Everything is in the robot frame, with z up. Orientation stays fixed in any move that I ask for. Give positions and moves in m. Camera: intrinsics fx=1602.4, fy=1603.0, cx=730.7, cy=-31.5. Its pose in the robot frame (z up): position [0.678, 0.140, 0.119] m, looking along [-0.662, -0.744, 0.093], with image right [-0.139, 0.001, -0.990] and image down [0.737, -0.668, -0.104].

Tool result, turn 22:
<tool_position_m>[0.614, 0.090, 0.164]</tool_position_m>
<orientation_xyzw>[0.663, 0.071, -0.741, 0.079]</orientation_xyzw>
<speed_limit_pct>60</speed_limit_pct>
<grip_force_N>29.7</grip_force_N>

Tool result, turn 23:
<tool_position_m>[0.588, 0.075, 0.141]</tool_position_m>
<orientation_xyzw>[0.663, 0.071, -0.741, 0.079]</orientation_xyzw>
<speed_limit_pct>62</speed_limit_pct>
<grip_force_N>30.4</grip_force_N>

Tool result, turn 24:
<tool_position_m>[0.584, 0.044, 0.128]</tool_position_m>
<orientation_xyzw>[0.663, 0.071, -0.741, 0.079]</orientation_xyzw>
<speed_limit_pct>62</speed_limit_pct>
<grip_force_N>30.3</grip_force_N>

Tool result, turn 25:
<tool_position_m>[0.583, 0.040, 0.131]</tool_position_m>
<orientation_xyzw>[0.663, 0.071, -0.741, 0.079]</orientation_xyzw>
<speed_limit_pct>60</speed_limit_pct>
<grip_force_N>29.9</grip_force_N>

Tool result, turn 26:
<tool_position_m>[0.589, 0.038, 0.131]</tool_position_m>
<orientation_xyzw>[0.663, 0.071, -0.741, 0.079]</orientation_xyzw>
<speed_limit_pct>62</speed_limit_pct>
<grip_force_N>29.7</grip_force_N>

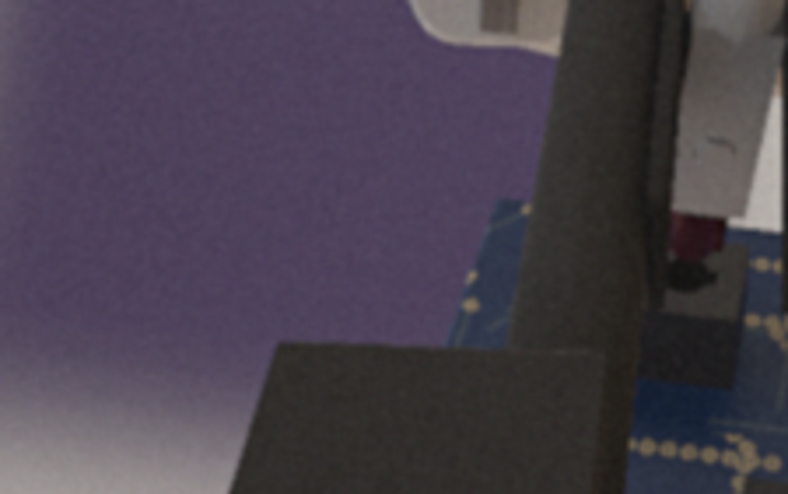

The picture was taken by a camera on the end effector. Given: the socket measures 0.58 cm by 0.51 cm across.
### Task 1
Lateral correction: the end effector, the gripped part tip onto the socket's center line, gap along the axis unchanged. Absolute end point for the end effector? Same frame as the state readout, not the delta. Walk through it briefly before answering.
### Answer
Now at [0.589, 0.038, 0.131]
Move by [-0.009, -0.002, 0.002]
x: 0.589 - 0.009 = 0.580
y: 0.038 - 0.002 = 0.036
z: 0.131 + 0.002 = 0.133
Answer: [0.580, 0.036, 0.133]
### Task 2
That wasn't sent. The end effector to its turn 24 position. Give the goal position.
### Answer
[0.584, 0.044, 0.128]
